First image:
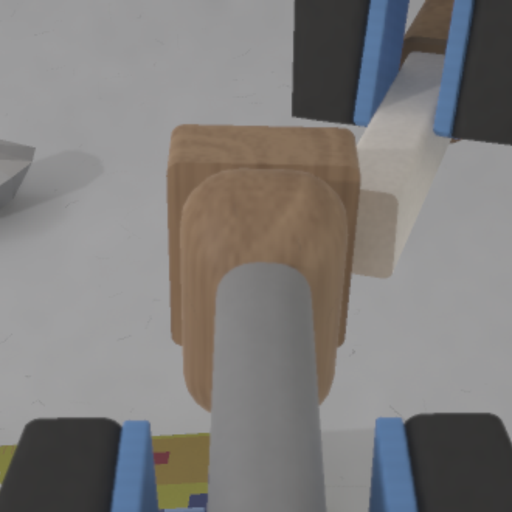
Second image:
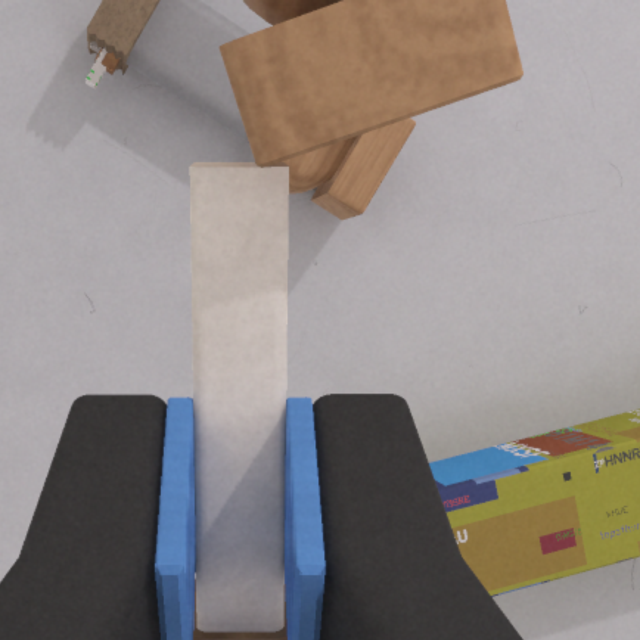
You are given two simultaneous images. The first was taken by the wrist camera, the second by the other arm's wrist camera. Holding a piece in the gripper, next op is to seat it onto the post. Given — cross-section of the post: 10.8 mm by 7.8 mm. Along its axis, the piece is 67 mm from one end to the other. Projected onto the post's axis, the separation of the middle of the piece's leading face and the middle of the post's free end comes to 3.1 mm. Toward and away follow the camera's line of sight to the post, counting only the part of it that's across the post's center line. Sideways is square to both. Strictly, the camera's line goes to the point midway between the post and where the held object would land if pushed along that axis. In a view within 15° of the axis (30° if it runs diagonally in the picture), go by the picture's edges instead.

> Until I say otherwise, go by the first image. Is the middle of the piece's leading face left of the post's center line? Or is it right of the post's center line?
left
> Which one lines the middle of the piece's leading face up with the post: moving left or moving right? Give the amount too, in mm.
right, 10.6 mm
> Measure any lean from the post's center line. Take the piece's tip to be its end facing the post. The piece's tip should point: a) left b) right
b
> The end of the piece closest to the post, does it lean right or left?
It leans left.
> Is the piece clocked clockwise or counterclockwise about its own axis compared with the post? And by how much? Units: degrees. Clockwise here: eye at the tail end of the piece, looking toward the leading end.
clockwise, 2 deg
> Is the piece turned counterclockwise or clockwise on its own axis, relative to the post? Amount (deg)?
clockwise, 2 deg
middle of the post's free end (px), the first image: (361,233)
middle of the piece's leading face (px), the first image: (260,219)
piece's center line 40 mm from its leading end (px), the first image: (263,460)
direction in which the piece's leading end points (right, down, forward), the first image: [0.00, -0.68, 0.74]
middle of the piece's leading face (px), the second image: (377,124)
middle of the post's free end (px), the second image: (239,164)
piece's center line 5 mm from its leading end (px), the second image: (359,60)
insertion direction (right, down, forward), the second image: [0.00, 0.96, 0.29]
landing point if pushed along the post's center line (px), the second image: (375,164)
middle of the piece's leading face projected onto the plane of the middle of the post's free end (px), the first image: (268,206)
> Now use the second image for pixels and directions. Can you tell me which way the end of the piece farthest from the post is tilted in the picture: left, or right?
Left
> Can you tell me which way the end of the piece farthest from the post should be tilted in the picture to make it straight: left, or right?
Right
